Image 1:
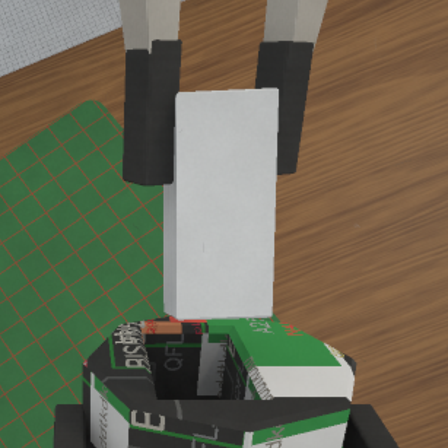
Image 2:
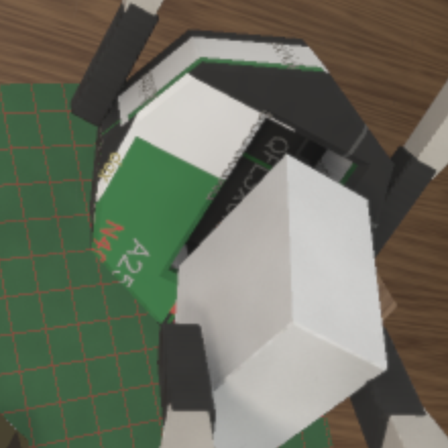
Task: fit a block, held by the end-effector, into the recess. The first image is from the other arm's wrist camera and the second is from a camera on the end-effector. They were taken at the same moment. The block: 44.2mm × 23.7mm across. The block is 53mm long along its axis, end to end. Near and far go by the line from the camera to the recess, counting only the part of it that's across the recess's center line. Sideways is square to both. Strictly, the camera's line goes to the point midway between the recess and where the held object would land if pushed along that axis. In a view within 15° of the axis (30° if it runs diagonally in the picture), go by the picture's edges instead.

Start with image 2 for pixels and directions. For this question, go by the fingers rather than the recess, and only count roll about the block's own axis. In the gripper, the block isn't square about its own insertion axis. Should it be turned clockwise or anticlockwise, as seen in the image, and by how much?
anticlockwise, 29°

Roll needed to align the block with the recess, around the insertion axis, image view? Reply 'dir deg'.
ccw 3

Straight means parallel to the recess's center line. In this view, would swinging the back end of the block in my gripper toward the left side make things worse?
Yes

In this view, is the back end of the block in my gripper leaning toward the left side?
Yes

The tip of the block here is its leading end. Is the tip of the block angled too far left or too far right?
Too far right

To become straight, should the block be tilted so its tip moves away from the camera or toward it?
It should be tilted so its tip moves away from the camera.

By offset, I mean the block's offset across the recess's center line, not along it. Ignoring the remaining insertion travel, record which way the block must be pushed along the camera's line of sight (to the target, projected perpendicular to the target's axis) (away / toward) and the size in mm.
Away, 3.6 mm

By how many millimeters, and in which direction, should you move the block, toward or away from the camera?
3.6 mm away from the camera
